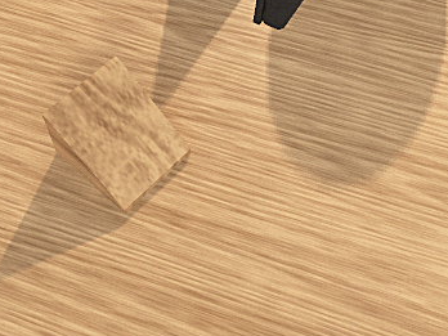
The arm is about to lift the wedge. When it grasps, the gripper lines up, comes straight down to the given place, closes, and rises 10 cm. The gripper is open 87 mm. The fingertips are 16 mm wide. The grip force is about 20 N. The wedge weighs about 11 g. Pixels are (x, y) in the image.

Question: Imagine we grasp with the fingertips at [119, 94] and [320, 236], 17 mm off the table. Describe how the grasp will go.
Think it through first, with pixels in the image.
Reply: Way in: a finger hits the wedge at [93, 80].
Answer: A finger hits the wedge on the way in.
